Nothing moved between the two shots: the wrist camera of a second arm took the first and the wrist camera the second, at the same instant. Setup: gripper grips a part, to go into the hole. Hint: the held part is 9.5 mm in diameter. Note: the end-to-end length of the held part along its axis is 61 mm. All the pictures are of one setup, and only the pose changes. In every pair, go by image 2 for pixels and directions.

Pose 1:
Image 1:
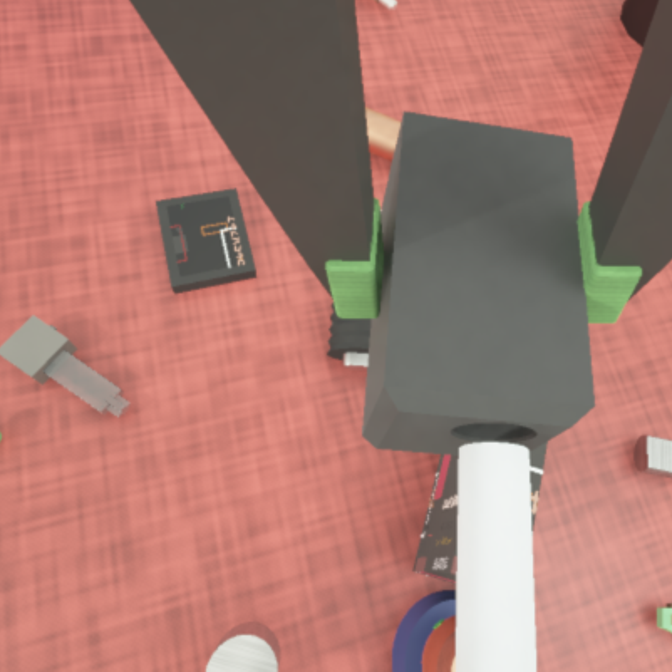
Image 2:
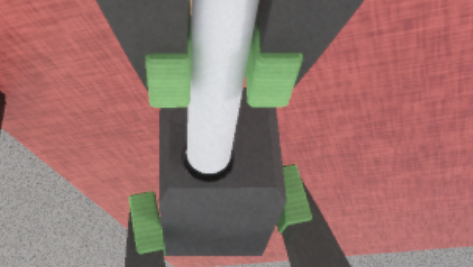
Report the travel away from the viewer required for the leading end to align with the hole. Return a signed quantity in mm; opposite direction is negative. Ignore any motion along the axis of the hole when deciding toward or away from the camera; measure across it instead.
0.0

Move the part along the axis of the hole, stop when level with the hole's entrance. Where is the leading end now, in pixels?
(208, 157)

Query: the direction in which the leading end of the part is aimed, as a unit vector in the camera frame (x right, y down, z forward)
[0.02, 0.54, 0.84]

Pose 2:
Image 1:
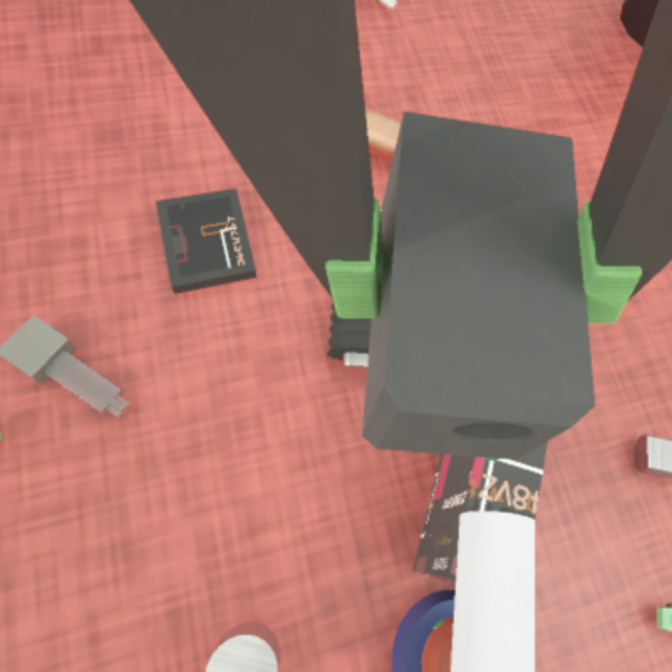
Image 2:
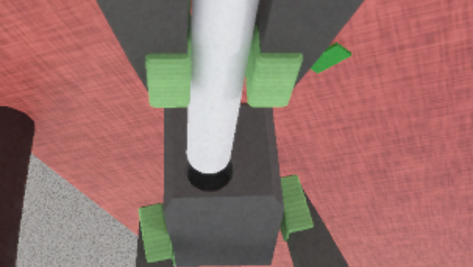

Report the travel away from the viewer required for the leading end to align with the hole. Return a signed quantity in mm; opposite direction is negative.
1.5

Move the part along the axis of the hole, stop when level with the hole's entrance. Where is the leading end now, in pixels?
(209, 174)

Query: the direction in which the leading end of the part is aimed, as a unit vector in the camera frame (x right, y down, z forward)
[0.02, 0.54, 0.84]

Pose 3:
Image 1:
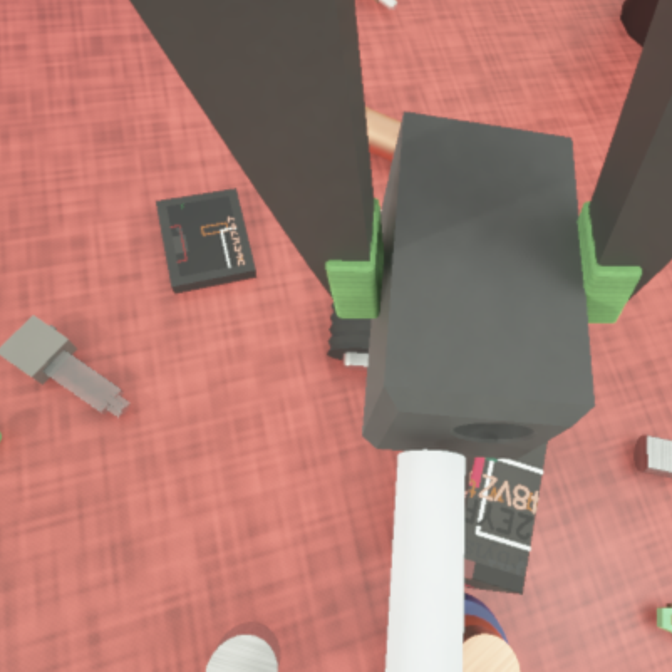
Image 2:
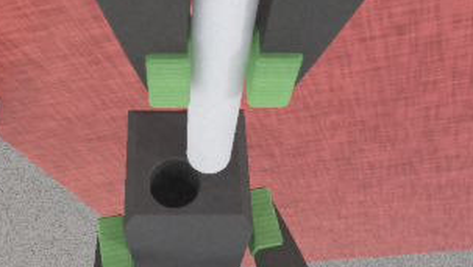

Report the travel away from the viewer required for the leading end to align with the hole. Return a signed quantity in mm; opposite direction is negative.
-6.2

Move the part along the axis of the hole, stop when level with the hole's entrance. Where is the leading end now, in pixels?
(208, 158)

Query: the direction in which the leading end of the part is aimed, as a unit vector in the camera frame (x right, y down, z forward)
[0.02, 0.54, 0.84]

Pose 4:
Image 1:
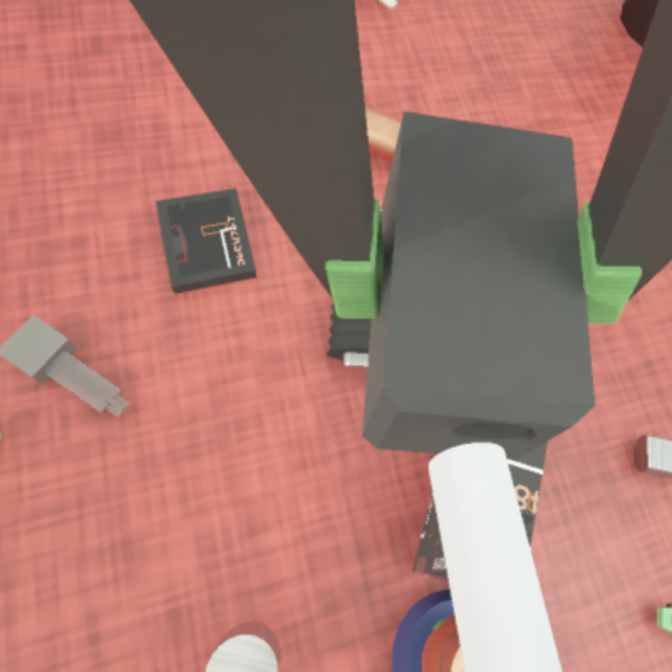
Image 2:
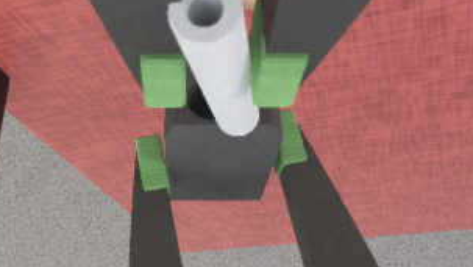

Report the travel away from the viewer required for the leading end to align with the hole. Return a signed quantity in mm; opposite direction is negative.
6.3

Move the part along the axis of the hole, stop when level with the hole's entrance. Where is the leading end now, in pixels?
(235, 125)

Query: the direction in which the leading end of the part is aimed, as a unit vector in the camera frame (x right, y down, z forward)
[0.18, 0.29, 0.94]

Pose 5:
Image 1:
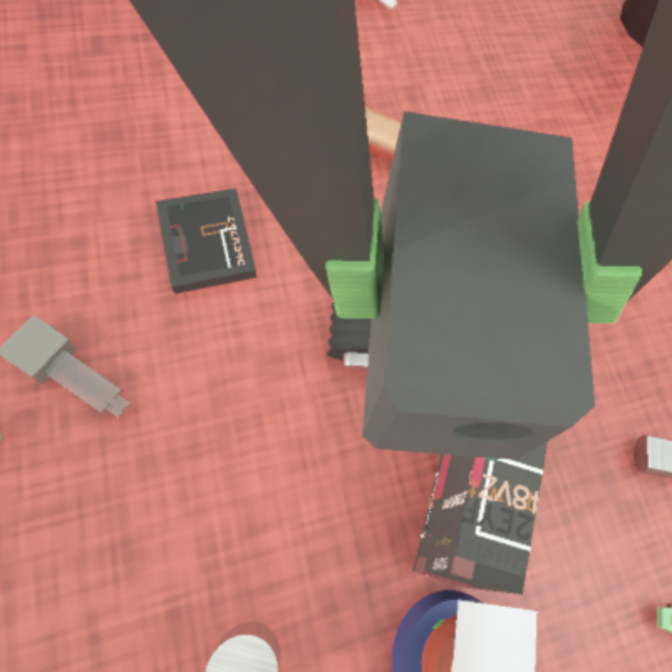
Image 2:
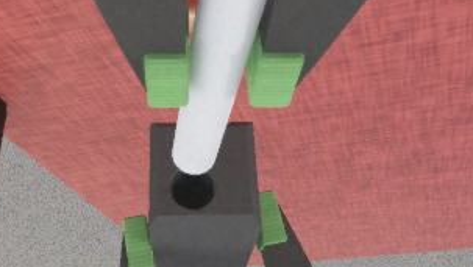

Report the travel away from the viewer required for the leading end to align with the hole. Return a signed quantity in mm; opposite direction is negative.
0.5

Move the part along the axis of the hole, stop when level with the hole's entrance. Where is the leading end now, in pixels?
(192, 188)

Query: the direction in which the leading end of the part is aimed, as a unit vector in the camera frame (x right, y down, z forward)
[-0.06, 0.54, 0.84]

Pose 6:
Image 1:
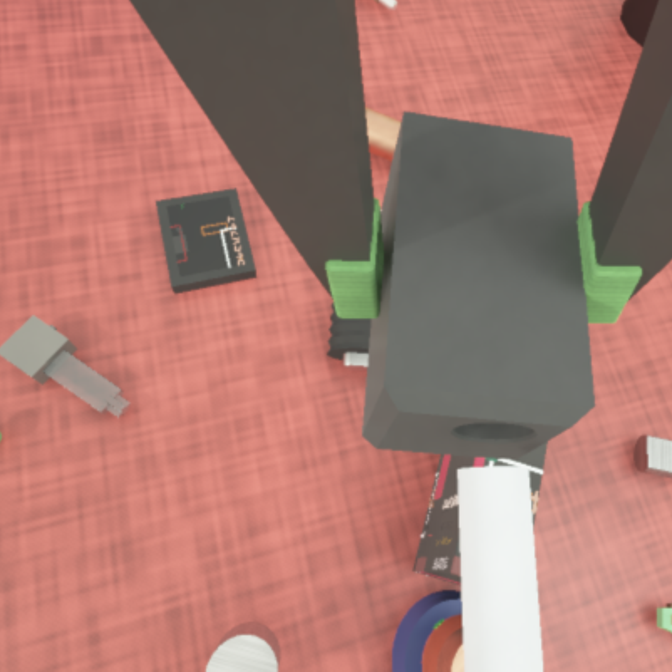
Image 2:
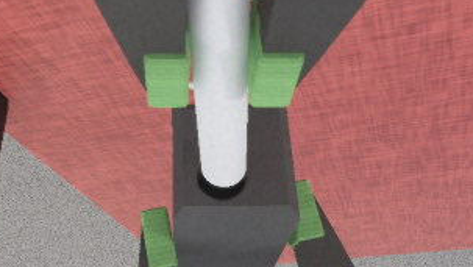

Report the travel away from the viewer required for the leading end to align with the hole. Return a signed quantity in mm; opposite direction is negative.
0.1

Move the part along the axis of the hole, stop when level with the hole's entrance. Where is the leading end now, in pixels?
(222, 175)

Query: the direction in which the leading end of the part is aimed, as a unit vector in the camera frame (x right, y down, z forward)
[0.09, 0.61, 0.78]
